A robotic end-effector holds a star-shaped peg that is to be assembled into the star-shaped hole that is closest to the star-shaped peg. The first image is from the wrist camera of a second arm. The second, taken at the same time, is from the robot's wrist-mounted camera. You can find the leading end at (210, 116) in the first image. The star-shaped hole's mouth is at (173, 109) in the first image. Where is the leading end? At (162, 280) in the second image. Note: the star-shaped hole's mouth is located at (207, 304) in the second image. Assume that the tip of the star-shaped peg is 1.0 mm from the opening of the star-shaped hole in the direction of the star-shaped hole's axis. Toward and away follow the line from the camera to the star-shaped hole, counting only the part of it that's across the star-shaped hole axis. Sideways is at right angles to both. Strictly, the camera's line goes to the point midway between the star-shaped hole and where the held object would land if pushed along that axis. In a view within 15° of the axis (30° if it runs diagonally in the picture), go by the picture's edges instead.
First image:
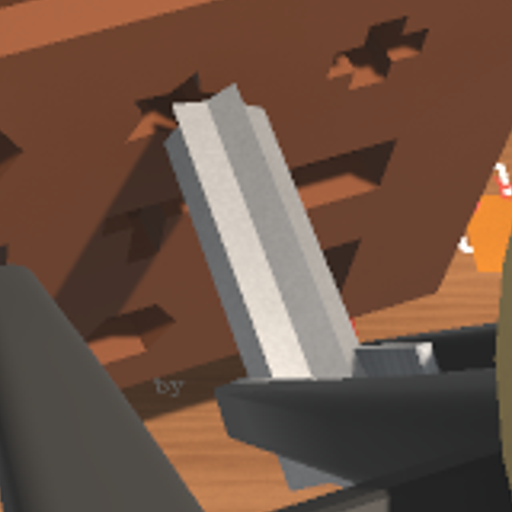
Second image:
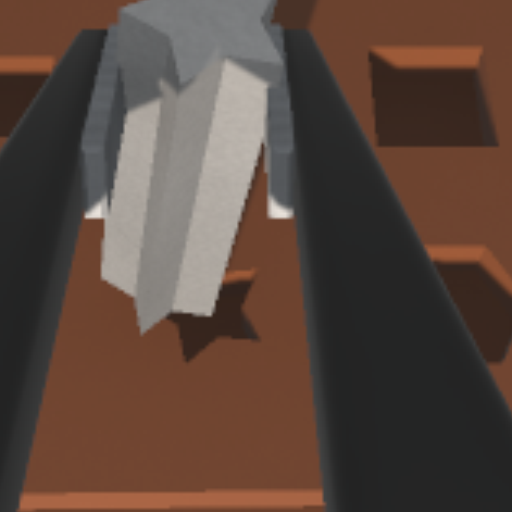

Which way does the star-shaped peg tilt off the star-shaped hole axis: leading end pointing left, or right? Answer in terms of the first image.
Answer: right
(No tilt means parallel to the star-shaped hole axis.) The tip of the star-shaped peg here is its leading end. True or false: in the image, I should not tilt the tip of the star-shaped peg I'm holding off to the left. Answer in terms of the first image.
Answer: False
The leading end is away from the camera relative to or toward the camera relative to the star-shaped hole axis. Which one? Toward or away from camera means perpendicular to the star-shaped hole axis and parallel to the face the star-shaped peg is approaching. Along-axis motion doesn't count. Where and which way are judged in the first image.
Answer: away
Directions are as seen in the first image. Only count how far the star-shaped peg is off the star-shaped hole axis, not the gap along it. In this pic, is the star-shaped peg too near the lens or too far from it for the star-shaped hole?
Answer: Too far
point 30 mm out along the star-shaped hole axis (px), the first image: (264, 276)
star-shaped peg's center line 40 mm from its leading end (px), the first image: (300, 351)
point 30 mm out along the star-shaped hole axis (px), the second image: (202, 195)
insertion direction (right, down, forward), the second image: [-0.02, 0.55, 0.84]
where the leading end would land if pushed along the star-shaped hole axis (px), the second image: (162, 283)
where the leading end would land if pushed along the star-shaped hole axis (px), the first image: (207, 111)
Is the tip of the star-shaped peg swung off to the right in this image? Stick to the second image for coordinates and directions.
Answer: No.
